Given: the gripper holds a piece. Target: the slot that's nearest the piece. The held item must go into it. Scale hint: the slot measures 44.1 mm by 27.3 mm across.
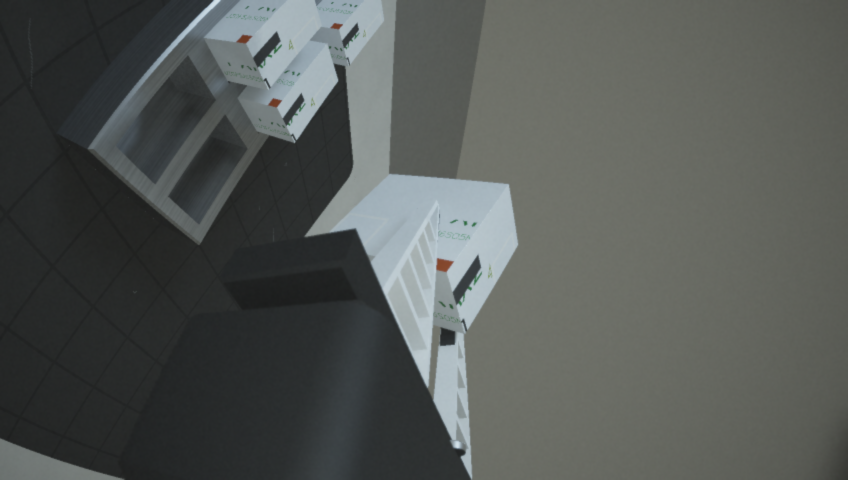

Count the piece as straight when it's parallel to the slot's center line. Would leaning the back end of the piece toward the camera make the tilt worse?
Yes
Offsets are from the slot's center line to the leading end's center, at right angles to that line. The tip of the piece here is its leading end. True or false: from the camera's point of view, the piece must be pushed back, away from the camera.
False
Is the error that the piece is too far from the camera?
Yes
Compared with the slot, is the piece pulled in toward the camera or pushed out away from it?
Pushed out
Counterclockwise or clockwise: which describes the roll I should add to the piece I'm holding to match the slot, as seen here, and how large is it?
Counterclockwise, 21°.
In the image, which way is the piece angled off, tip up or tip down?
Tip down
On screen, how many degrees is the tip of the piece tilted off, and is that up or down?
8°, down
